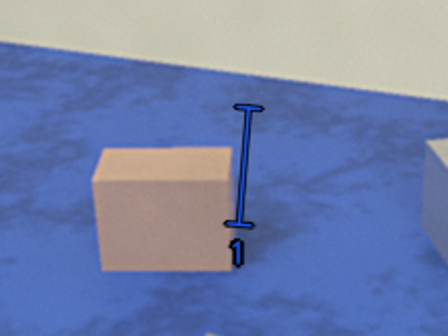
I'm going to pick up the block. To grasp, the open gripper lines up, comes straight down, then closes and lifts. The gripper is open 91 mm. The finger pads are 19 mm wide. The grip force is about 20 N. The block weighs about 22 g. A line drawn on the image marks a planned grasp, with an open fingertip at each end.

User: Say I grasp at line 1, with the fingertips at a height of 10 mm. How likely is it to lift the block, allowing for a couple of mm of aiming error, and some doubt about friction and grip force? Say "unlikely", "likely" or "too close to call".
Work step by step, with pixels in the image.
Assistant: Open fingertips: [239, 224] and [248, 107]
Way in: a finger hits the block at [204, 165].
Answer: unlikely
